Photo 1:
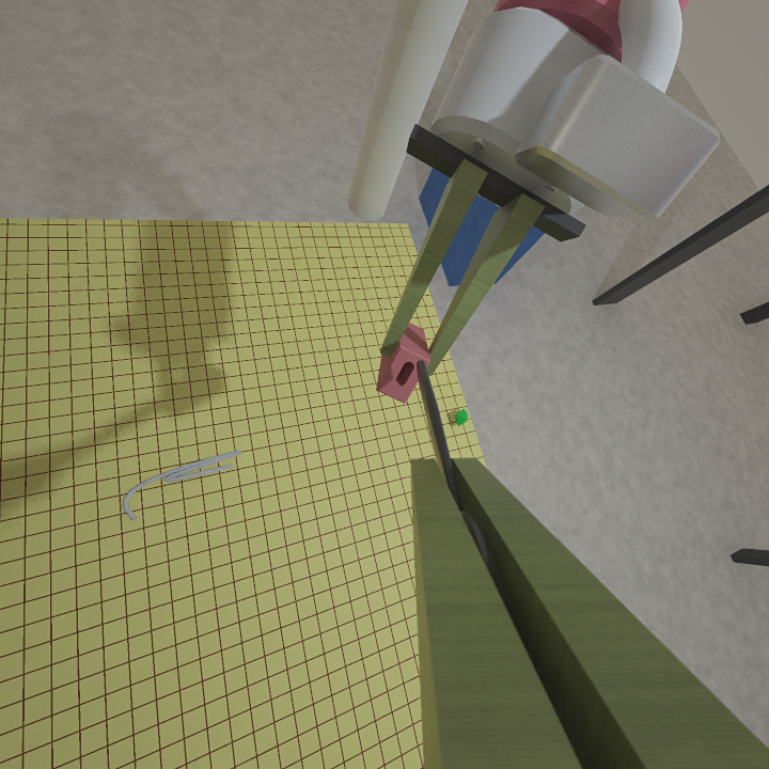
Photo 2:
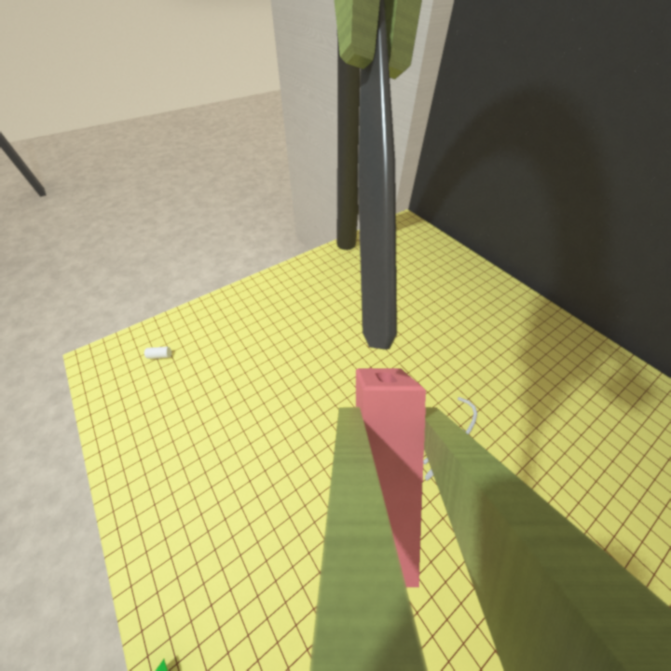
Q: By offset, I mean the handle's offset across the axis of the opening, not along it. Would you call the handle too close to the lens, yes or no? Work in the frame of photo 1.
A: Yes
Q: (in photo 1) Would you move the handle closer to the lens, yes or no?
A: No
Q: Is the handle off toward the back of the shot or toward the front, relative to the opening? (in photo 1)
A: Toward the front
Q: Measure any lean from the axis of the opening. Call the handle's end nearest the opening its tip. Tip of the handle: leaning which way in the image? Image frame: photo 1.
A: Left
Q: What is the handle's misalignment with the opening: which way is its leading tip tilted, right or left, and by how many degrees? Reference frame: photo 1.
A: Left, 2 degrees
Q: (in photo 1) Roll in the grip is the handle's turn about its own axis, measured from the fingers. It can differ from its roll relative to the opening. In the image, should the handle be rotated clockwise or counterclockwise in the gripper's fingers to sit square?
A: clockwise
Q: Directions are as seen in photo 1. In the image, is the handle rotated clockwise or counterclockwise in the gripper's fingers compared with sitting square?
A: counterclockwise
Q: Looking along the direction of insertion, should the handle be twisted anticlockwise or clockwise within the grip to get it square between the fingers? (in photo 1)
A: clockwise
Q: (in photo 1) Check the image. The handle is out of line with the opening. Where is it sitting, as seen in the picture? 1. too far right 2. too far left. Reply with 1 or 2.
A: 1
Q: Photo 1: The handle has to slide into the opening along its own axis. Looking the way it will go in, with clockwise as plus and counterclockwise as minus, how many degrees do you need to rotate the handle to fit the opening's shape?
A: +34°
